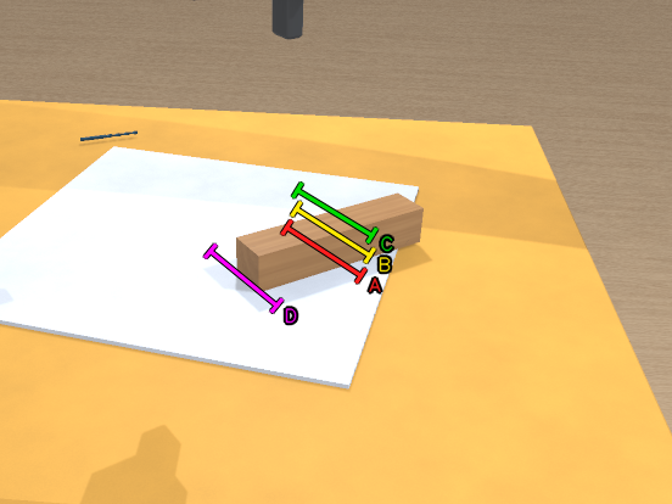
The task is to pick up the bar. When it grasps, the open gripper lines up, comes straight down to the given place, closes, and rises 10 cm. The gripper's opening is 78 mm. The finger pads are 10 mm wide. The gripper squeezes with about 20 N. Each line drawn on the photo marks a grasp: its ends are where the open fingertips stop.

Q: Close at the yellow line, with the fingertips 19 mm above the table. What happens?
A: It's held firmly, and lifts cleanly.
